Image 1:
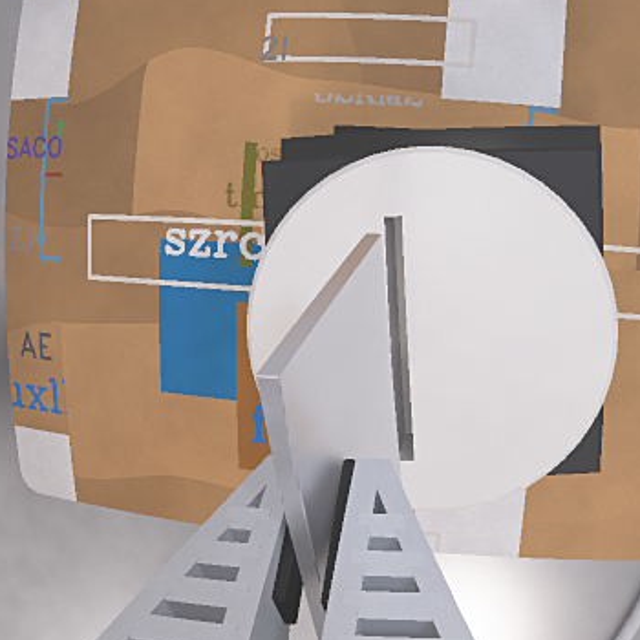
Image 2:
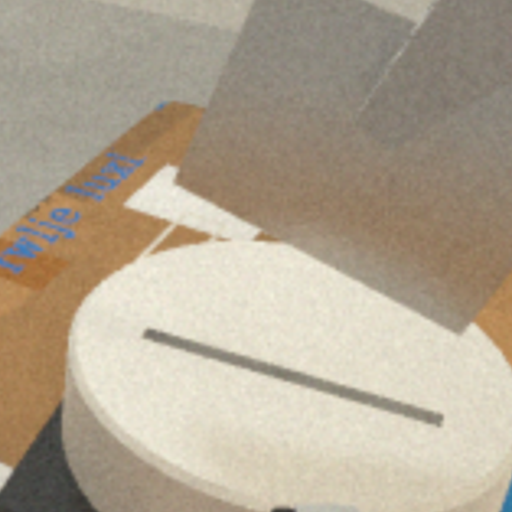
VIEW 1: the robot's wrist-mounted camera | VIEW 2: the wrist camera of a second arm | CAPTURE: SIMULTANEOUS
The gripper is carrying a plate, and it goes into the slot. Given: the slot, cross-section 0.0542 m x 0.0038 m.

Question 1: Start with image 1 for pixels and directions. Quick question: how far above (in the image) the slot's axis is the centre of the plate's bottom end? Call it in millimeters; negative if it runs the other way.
-0.4
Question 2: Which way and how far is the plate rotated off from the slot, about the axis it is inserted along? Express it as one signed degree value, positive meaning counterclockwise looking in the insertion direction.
-2°
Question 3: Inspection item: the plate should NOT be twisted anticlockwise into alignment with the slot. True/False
False
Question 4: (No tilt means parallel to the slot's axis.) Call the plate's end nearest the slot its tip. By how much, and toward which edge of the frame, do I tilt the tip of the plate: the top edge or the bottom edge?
16° toward the bottom edge
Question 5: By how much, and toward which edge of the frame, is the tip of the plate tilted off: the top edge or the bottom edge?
16° toward the top edge
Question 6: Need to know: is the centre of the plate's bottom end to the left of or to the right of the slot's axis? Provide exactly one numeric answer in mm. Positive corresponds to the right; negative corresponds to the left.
+0.3
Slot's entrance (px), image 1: [398, 343]
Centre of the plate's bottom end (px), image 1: [385, 375]
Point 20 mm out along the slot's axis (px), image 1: [387, 365]
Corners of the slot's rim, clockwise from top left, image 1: [384, 216], [402, 216], [414, 460], [397, 460]
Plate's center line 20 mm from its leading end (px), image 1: [356, 441]
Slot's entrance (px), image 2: [286, 374]
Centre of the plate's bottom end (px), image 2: [314, 253]
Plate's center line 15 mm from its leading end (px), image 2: [352, 189]
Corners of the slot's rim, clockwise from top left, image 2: [147, 327], [444, 414], [441, 427], [140, 337]
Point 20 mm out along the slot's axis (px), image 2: [305, 282]
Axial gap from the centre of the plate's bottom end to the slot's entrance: 25.7 mm
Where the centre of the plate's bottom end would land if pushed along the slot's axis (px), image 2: [289, 374]
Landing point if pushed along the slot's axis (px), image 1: [400, 345]
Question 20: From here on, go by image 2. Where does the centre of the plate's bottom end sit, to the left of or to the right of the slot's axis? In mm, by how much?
Right, 0.5 mm
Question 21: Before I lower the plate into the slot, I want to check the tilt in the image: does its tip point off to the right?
No
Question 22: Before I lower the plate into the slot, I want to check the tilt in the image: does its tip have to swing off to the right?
Yes
